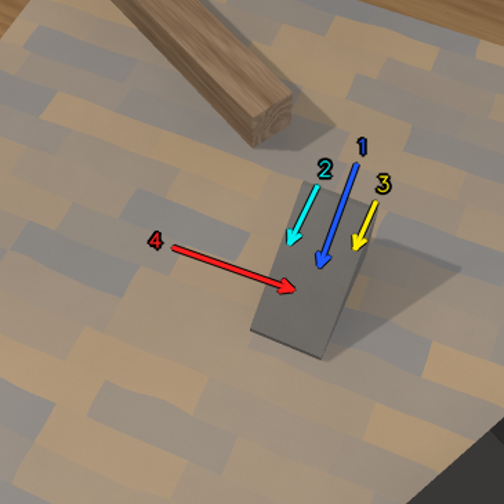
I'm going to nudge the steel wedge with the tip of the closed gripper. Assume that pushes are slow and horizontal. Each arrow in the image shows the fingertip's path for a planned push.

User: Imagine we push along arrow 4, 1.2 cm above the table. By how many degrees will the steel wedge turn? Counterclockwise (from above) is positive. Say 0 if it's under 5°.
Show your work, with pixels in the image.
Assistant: The push goes from (173, 247) to (292, 289).
In the image, it goes mostly right.
The center of mass is at (318, 263).
The push's line passes below the center of mass.
Pushing right, below the center of mass, turns it counterclockwise.
Answer: 30
